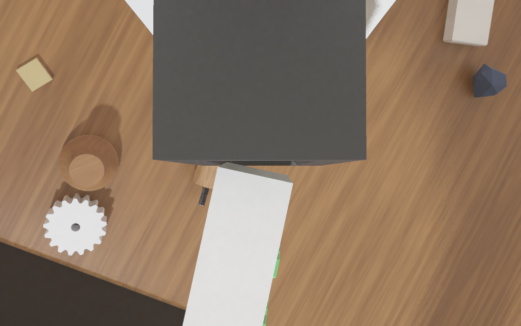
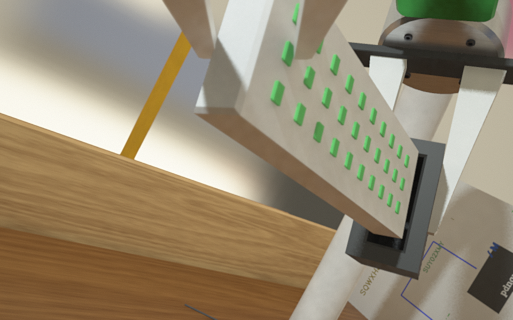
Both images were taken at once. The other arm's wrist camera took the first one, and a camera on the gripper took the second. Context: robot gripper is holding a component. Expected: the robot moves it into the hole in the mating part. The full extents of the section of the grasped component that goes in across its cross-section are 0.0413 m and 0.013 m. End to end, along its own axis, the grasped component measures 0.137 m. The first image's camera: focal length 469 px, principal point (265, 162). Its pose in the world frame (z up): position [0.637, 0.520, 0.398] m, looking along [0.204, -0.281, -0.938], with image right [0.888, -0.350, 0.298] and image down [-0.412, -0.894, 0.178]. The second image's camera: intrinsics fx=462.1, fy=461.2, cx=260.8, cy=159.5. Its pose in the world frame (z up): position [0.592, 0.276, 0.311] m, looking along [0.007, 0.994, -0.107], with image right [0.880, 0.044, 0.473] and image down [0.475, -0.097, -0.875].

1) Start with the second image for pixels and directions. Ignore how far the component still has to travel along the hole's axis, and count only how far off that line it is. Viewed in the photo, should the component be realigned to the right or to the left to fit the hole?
Left
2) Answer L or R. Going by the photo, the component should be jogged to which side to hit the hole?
L
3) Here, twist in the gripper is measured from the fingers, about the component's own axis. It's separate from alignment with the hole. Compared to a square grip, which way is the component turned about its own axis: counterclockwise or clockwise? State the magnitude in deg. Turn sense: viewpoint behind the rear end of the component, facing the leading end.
Clockwise, 17°
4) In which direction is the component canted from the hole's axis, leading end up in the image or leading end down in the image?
Down
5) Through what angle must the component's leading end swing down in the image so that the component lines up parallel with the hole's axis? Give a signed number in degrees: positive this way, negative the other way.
-4
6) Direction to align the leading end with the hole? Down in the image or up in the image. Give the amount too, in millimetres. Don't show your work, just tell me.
Down, 2 mm
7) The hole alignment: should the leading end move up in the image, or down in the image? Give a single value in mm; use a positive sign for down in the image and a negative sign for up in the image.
2
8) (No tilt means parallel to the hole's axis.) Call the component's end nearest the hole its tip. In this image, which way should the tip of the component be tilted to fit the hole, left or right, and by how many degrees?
Left, 12 degrees
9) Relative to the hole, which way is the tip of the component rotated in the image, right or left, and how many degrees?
Right, 12 degrees
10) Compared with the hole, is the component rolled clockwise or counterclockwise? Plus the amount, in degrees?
Counterclockwise, 2°
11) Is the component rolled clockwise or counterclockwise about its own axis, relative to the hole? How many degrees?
Counterclockwise, 2°
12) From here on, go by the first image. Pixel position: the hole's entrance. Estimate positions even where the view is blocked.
(261, 163)
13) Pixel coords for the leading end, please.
(262, 171)
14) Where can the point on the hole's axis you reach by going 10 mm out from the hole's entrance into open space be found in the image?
(261, 209)
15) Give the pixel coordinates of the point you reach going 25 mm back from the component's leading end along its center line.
(236, 286)
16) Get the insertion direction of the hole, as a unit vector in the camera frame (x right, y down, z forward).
[0.00, -1.00, 0.02]
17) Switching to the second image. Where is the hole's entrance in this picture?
(395, 198)
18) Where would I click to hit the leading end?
(396, 192)
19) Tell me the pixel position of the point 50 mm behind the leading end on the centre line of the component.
(362, 156)
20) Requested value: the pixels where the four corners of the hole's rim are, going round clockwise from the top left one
(388, 149), (424, 156), (403, 250), (366, 240)
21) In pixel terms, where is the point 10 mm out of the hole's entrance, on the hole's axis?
(394, 193)
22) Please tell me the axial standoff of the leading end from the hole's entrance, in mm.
2 mm
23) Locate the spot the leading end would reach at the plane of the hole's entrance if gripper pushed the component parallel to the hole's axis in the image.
(397, 193)
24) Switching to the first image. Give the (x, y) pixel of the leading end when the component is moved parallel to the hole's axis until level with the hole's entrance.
(262, 163)
